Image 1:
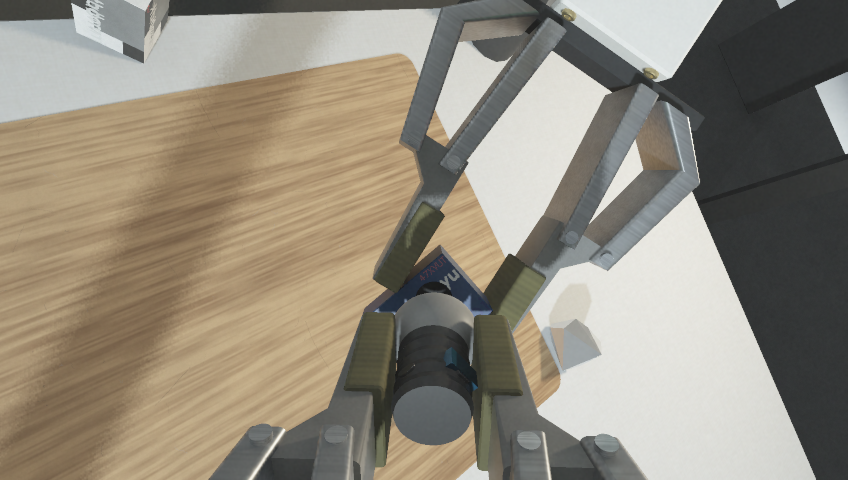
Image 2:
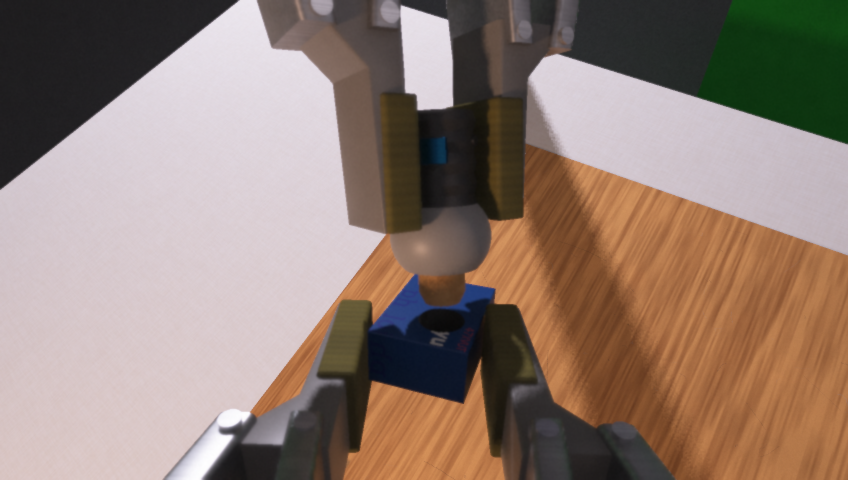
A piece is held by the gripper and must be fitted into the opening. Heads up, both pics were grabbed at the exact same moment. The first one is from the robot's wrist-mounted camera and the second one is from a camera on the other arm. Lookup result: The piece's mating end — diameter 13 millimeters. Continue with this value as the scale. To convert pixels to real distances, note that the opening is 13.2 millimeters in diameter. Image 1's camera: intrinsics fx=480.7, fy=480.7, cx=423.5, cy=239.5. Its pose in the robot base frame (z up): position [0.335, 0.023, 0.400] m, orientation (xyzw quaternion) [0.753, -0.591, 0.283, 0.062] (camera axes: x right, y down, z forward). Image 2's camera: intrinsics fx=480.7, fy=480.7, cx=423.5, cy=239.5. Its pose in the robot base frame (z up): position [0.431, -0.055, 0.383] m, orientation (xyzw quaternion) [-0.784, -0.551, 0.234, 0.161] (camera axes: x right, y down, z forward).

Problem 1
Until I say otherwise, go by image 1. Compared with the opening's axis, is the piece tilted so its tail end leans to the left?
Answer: Yes
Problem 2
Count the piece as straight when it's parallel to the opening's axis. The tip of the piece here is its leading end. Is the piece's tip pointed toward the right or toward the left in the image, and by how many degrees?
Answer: Toward the right, 4°
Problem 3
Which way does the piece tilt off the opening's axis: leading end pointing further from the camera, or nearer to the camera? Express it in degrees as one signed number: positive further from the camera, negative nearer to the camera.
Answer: -13
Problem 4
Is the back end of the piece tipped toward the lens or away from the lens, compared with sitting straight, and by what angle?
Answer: Away from the lens, 13°
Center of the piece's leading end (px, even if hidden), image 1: (434, 305)
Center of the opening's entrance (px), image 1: (433, 299)
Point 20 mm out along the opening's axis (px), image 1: (436, 319)
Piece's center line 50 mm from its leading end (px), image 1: (432, 412)
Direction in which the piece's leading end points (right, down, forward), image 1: [0.03, -0.40, 0.91]
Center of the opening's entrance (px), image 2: (441, 319)
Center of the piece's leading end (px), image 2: (442, 301)
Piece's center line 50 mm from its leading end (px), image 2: (436, 118)
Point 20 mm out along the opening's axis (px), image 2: (445, 255)
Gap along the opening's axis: 6 mm
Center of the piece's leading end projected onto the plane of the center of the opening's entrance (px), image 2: (441, 319)
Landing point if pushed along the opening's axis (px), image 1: (433, 299)
